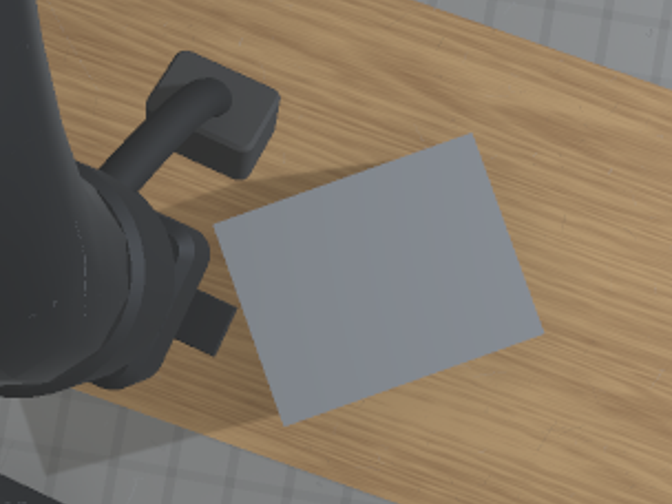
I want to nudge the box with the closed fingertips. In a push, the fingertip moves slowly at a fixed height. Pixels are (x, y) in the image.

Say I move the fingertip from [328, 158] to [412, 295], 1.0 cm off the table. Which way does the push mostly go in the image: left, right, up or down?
down

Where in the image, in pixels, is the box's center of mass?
[378, 279]

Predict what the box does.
It slides, and turns clockwise by about 40° (seen from above).
